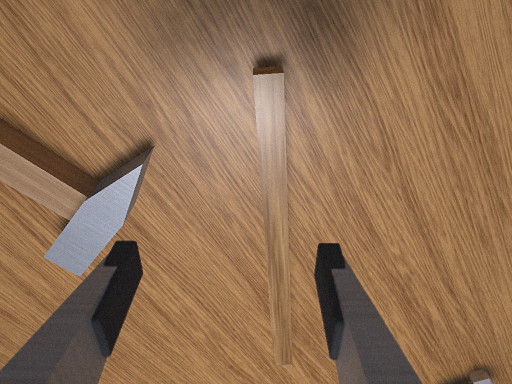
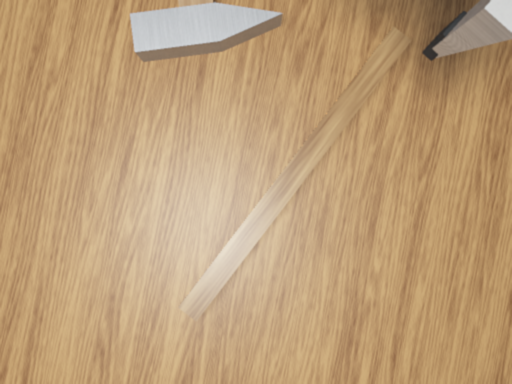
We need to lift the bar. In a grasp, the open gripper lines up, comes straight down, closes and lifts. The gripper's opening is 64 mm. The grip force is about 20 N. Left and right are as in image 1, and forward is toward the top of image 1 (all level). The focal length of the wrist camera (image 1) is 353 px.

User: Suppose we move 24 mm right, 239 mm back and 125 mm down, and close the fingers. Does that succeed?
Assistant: Yes.

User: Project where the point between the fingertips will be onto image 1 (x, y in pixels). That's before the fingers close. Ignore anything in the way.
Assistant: (270, 355)

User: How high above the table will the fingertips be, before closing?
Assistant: 8 mm

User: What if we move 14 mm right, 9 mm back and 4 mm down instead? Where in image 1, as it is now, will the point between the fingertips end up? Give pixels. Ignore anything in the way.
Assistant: (266, 268)

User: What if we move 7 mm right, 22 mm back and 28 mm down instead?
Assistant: (248, 254)

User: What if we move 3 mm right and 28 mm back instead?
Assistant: (238, 312)

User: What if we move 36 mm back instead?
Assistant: (231, 324)

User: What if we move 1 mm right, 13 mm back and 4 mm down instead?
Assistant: (233, 276)

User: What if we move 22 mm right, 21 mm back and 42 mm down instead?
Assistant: (279, 235)

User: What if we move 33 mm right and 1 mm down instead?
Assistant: (317, 257)

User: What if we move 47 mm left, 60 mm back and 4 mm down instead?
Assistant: (132, 350)
